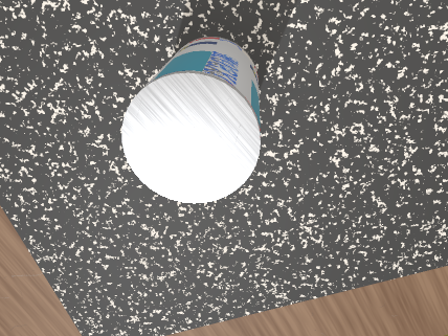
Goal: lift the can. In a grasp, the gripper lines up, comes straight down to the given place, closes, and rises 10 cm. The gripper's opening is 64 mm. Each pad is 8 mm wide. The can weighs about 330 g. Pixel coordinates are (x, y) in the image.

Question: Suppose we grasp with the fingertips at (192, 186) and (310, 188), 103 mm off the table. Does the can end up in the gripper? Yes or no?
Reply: No
